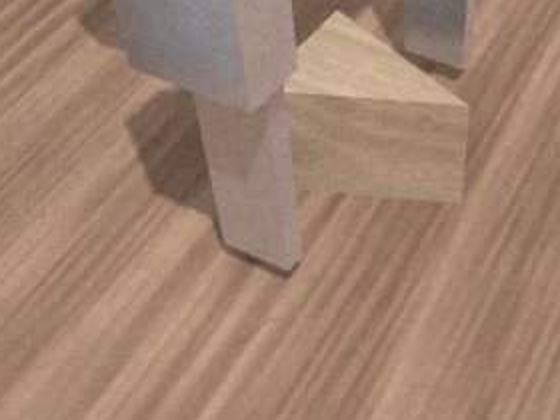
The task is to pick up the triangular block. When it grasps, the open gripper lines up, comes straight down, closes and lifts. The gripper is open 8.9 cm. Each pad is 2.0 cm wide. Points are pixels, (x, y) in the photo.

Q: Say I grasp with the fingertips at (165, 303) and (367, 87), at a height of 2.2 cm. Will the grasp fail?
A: Yes
